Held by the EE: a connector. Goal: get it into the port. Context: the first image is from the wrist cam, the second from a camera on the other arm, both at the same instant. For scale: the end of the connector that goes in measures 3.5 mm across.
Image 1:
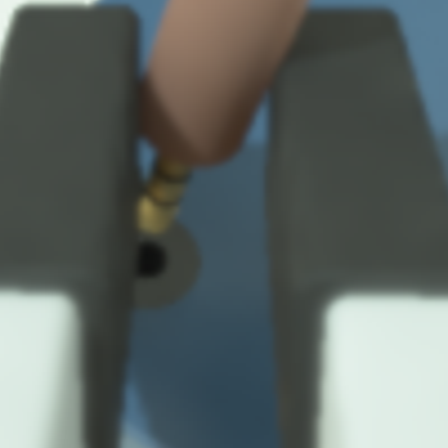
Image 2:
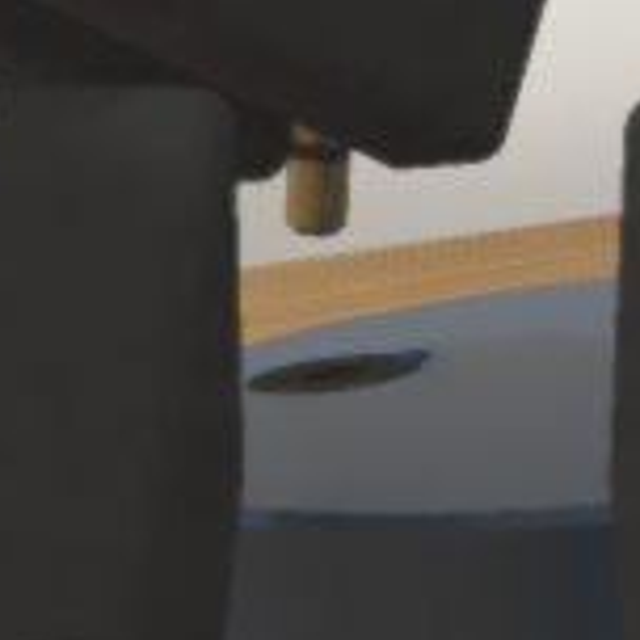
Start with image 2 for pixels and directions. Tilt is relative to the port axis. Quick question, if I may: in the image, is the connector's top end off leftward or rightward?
It is off 9.8° rightward.
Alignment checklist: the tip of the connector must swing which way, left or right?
right
